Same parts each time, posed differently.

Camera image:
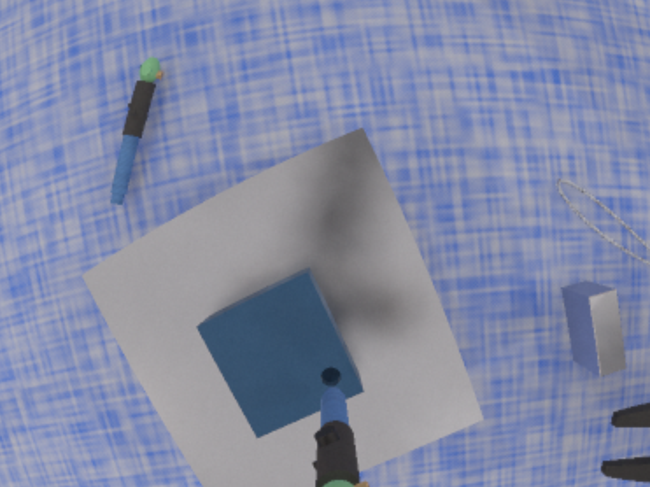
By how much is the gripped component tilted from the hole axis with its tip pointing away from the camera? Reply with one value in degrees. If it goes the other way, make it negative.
0
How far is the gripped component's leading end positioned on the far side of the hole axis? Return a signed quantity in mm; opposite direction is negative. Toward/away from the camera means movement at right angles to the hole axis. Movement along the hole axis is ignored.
4.0
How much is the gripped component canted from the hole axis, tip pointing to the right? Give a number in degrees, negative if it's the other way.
0
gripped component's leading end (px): (333, 395)
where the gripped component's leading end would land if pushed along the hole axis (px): (332, 386)

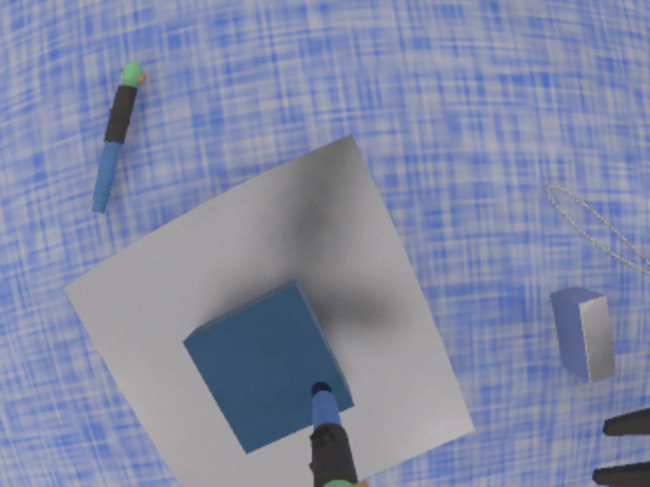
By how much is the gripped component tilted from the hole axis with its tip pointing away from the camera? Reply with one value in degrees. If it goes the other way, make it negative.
1
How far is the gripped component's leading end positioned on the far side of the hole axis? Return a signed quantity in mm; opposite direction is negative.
1.1
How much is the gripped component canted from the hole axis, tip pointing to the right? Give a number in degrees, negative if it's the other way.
-1
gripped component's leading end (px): (323, 399)
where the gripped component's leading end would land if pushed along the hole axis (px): (322, 393)

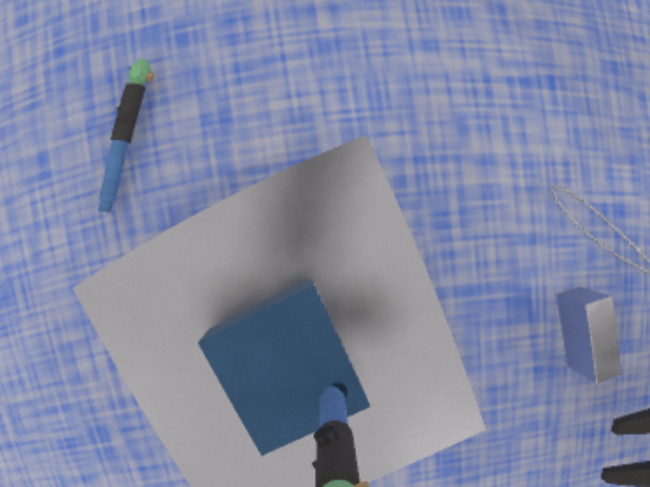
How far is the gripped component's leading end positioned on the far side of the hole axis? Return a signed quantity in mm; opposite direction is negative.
-1.3
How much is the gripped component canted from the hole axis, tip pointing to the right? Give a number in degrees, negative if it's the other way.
3
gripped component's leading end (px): (332, 395)
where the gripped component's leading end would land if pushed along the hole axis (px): (331, 390)

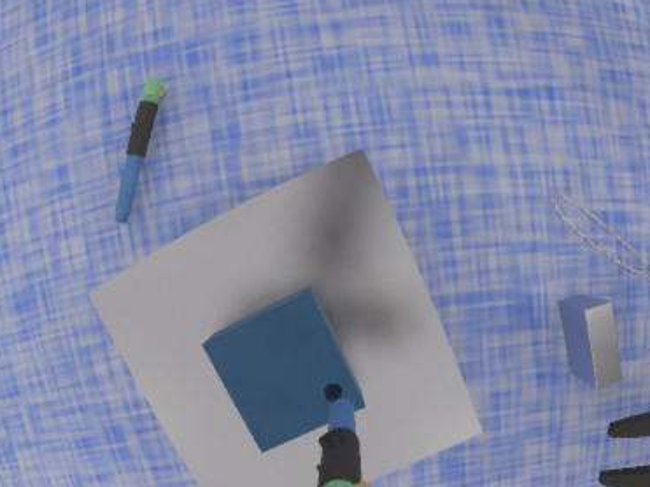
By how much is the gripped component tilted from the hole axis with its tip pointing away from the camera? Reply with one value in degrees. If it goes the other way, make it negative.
2
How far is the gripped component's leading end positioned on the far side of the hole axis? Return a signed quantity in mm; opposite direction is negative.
1.5
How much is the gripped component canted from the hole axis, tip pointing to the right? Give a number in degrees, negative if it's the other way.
3
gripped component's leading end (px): (342, 406)
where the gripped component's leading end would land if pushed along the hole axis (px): (340, 395)

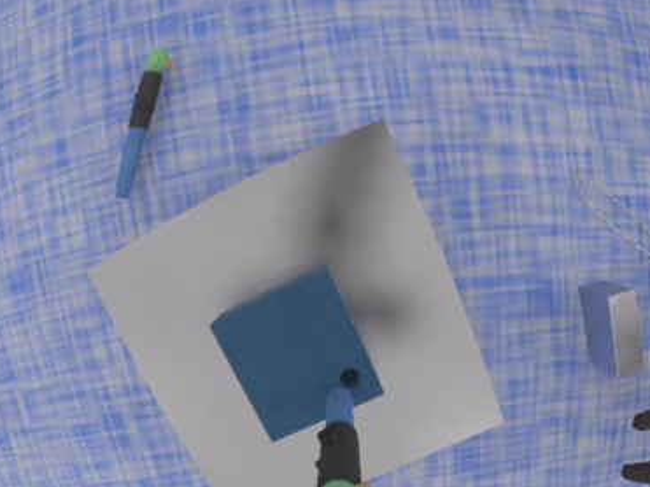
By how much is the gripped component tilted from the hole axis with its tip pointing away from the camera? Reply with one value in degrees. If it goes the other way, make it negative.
0
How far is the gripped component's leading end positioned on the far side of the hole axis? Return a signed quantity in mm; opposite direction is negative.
5.4
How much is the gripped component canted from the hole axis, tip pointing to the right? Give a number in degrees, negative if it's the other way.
2
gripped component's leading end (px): (339, 395)
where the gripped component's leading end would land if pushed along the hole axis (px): (339, 393)

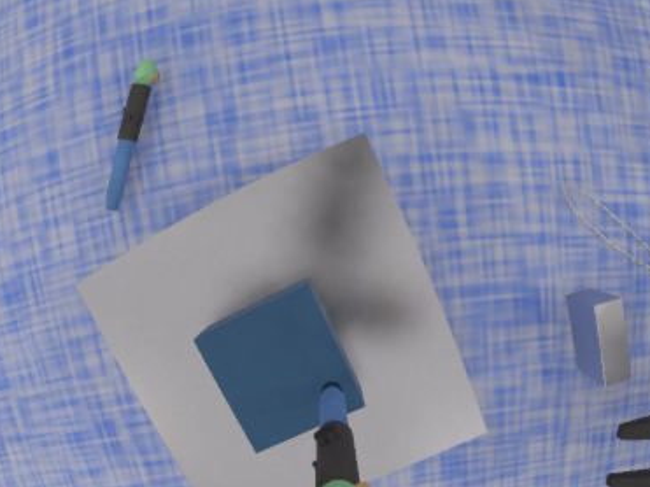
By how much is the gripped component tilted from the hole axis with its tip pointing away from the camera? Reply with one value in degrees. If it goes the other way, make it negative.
0
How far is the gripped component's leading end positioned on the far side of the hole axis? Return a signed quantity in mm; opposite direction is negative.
0.0
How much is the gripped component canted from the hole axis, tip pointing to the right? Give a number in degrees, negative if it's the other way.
0
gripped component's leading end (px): (332, 395)
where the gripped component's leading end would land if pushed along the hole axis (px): (331, 391)

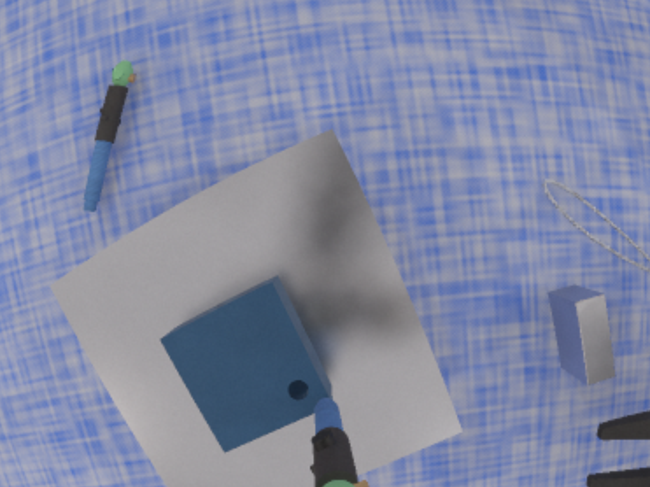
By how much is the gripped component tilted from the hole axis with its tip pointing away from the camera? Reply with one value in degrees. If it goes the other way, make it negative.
3
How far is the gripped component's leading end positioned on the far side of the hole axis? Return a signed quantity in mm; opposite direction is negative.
5.2
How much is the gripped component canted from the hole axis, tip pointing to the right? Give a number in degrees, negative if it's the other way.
-2
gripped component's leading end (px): (326, 406)
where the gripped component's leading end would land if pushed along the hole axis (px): (326, 403)

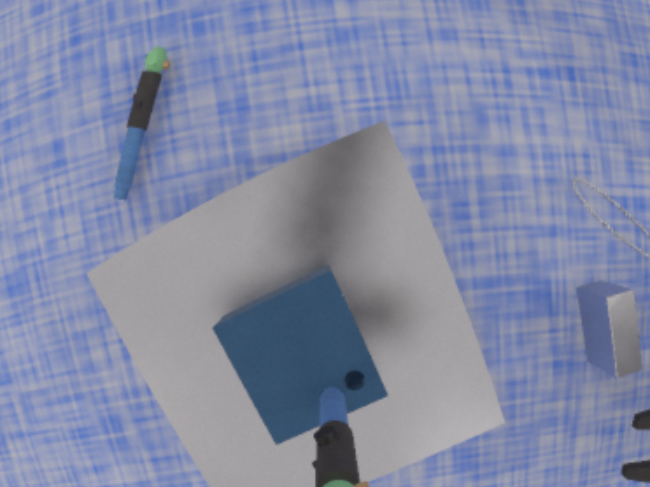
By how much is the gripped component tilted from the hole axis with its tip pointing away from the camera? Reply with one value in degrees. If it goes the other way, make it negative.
0
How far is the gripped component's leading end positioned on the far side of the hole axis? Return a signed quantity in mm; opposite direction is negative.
3.4
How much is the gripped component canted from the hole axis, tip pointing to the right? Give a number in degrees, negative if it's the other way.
1
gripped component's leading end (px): (332, 395)
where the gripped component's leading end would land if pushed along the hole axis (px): (331, 393)
